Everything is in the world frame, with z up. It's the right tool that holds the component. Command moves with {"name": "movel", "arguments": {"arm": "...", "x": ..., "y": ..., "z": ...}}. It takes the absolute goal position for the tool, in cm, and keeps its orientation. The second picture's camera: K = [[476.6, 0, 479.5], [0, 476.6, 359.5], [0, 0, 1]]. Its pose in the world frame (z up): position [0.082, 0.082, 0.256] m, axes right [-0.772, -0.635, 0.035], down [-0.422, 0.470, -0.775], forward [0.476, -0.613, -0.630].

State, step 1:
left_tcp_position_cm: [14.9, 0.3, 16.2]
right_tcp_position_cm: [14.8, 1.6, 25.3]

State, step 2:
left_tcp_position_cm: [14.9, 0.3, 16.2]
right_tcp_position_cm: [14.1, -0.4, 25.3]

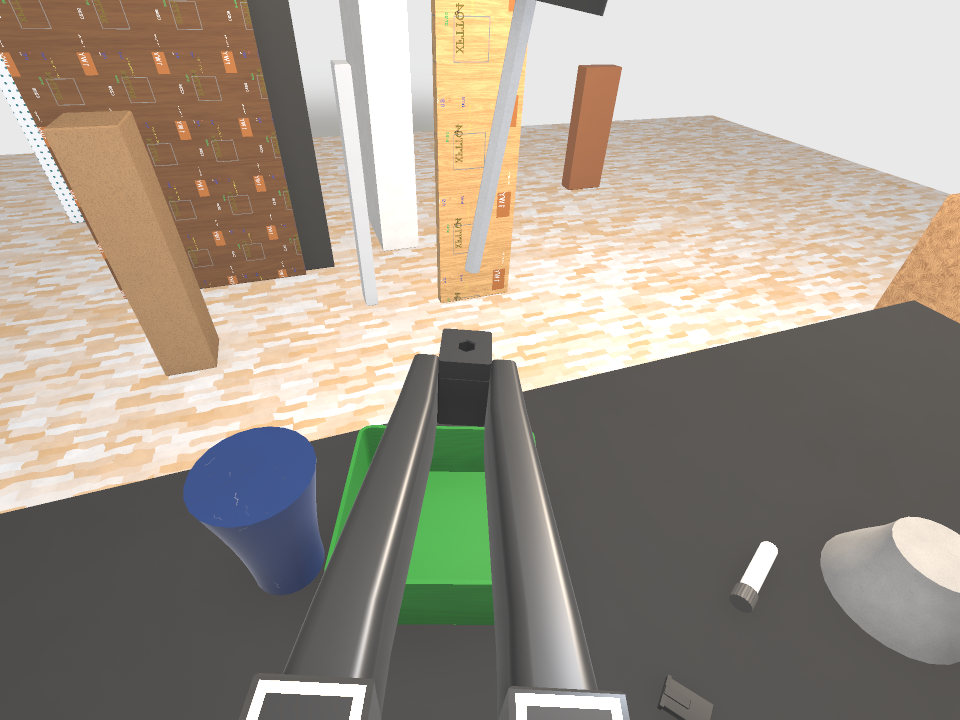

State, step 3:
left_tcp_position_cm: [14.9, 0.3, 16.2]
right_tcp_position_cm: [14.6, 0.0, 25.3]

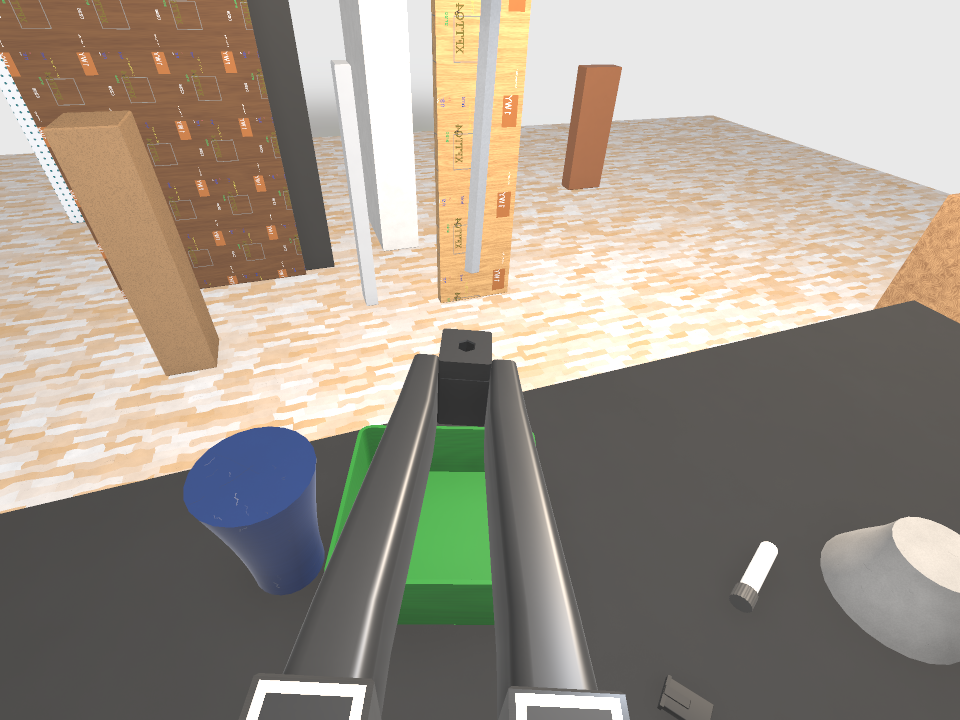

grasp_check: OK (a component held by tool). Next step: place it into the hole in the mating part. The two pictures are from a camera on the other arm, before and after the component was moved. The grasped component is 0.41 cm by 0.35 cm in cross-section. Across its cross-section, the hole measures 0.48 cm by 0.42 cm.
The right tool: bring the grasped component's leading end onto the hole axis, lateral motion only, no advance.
{"name": "movel", "arguments": {"arm": "right", "x": 14.6, "y": 0.0, "z": 25.3}}
